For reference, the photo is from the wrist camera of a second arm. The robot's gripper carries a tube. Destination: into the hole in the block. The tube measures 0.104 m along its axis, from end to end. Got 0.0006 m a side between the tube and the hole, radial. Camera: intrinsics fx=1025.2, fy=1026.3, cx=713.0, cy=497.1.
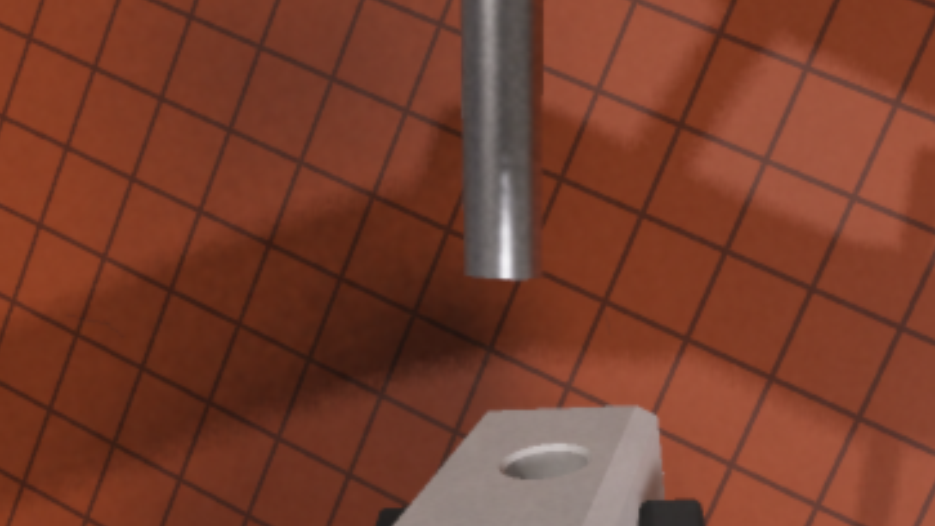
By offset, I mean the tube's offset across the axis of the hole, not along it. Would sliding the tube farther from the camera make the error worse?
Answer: Yes

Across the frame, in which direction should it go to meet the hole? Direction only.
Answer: right

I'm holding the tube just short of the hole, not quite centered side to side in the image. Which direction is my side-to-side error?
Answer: Leftward.

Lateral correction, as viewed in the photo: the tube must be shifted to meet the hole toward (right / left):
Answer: Right

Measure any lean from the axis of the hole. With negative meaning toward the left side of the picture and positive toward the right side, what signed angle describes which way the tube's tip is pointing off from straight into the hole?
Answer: -8°

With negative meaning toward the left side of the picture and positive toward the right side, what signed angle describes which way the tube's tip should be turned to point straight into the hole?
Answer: +8°

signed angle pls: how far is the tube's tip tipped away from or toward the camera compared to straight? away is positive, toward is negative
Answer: -6°

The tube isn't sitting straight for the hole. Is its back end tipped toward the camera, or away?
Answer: Away
